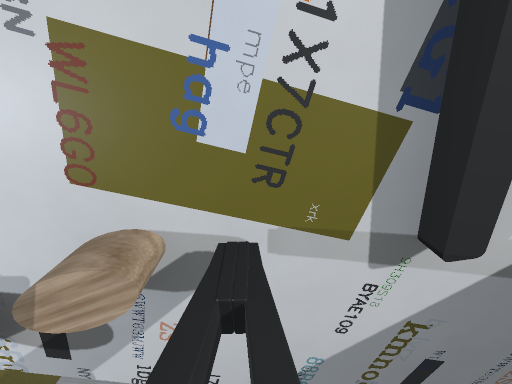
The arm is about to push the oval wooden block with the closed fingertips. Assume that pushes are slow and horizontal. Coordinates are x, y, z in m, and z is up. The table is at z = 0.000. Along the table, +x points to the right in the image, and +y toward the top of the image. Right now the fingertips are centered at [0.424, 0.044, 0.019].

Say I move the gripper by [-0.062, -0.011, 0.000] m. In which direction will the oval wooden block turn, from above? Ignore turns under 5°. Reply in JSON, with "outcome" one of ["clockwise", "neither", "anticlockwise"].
{"outcome": "neither"}

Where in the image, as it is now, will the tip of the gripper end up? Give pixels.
[145, 270]

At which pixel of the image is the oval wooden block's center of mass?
[97, 278]

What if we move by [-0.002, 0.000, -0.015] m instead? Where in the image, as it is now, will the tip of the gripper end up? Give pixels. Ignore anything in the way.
[237, 241]
